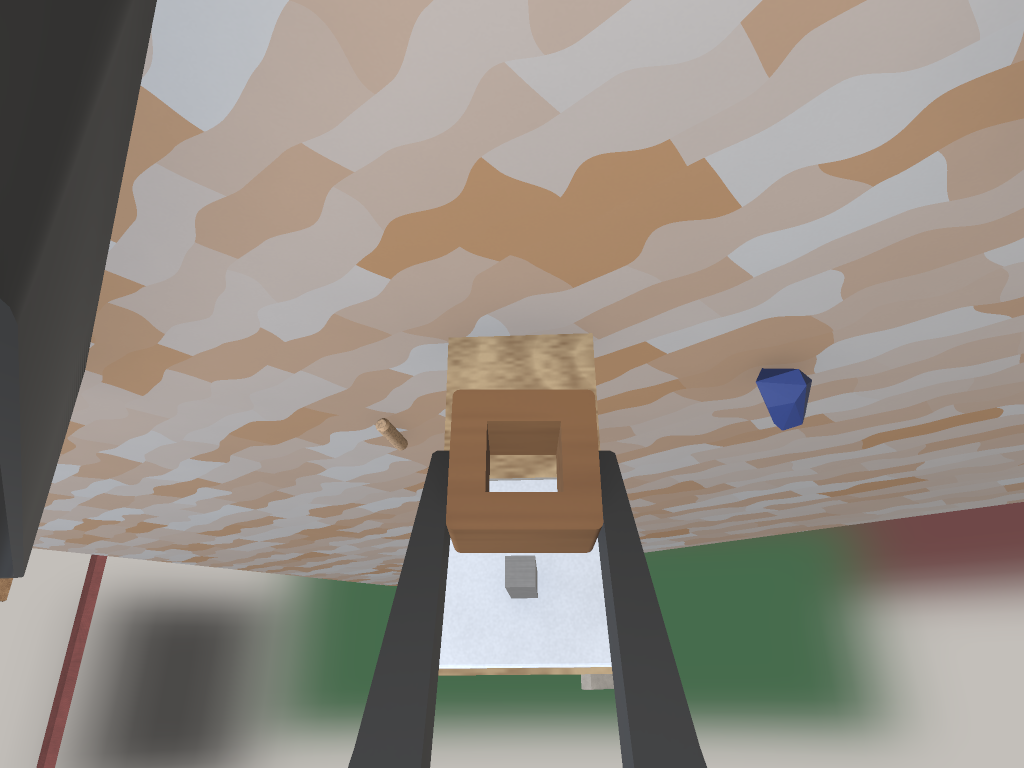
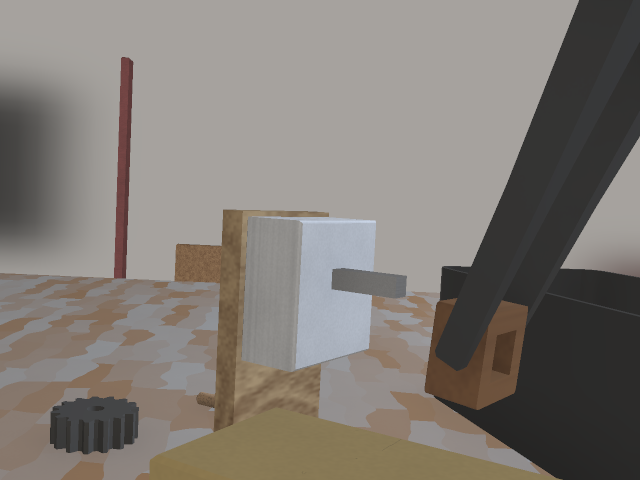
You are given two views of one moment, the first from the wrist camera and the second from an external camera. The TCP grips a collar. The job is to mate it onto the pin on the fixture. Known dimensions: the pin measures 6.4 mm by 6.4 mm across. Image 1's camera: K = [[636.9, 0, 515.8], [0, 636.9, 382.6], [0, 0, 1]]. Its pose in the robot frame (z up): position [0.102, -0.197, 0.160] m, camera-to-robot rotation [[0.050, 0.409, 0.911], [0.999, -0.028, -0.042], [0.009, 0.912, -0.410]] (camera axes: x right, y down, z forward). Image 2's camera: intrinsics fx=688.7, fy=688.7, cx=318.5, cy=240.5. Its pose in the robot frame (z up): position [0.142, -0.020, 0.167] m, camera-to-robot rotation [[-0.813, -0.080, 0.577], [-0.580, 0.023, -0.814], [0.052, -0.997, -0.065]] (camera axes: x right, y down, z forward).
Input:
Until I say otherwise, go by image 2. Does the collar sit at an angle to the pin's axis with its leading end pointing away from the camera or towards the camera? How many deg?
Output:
2° away

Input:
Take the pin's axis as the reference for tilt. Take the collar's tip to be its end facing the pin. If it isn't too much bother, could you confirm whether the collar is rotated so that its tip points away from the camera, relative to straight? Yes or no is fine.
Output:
Yes

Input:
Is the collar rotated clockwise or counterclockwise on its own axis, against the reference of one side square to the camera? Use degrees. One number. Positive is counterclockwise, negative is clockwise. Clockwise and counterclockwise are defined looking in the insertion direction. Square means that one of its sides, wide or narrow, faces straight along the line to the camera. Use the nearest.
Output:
14

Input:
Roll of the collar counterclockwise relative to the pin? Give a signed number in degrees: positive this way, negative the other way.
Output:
0

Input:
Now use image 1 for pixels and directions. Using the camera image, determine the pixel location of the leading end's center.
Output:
[523, 486]

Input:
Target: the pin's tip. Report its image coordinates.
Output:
[520, 571]

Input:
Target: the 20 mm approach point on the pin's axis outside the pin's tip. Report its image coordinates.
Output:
[515, 555]

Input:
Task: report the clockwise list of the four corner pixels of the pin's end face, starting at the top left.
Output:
[504, 555], [535, 555], [535, 586], [504, 587]

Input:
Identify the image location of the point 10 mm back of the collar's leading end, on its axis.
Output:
[523, 467]

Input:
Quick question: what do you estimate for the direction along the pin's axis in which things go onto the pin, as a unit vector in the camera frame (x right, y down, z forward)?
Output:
[0.05, 0.41, 0.91]

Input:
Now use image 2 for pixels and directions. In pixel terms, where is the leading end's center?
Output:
[451, 341]

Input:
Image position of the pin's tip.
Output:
[401, 287]

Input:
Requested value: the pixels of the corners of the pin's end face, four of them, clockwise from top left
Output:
[396, 277], [406, 275], [405, 296], [395, 298]

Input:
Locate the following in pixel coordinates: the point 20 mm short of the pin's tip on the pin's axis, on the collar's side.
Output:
[463, 295]

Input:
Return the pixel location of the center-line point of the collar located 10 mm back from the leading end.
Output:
[484, 350]

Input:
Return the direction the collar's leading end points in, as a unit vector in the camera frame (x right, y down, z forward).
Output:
[-0.78, -0.16, 0.61]

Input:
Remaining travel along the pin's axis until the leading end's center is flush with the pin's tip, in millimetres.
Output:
18 mm

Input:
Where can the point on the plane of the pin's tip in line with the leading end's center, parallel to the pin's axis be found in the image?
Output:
[395, 331]

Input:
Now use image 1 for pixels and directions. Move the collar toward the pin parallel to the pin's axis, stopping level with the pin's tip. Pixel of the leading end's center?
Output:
[526, 508]

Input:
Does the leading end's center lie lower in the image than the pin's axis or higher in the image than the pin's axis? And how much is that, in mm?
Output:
13 mm higher
